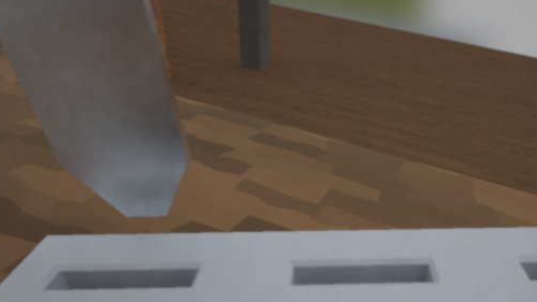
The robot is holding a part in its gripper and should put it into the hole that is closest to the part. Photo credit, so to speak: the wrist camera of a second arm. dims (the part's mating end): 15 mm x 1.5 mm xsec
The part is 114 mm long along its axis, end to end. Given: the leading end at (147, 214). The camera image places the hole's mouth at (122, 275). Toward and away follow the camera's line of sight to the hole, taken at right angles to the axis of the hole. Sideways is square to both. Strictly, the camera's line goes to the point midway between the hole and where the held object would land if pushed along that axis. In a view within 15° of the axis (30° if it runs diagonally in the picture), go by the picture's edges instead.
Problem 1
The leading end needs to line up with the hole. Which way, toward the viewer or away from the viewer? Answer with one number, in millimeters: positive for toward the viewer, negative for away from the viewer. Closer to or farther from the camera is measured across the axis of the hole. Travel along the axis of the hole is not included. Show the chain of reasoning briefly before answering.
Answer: Leading end at (147, 214), hole at (122, 275)
Gap along the axis ≈ 1.9 mm
Pushed straight in, it lands at (151, 226)
Its miss has a component of 36.6 px away from the viewer
Scale that way ≈ 4.52 px/mm
Offset = 36.6 / 4.52 = 8.1 mm
Answer: +8.1
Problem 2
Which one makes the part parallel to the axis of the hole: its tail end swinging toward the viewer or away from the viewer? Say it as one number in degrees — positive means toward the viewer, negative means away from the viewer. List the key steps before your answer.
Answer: If it were straight, the part would be seen about 59° from end-on
It's seen about 59° from end-on
Its tail end leans 59 - 59 = 0°
Answer: 0
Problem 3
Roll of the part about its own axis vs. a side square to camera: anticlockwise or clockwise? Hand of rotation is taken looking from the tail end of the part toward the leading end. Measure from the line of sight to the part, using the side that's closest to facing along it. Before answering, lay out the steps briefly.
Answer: Across its leading end, its midline runs from (127, 215) to (167, 214)
Square to the camera, that would run from (126, 220) to (168, 209)
So it's rolled about 30° clockwise
Answer: Clockwise
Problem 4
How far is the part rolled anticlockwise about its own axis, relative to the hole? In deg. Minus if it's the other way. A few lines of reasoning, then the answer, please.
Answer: Across its leading end, its midline runs from (127, 215) to (167, 214)
Matched to the hole, that would run from (127, 215) to (167, 214)
So it's rolled about 0°
Answer: 0
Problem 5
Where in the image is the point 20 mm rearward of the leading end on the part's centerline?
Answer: (87, 55)
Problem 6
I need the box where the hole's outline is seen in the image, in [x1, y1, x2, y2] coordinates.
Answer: [41, 265, 197, 286]
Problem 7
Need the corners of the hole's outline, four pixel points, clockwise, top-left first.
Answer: (57, 267), (197, 265), (190, 283), (41, 286)
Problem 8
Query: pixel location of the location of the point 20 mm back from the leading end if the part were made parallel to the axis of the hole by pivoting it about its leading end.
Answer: (87, 55)
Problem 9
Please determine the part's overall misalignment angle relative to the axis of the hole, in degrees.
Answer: 0°
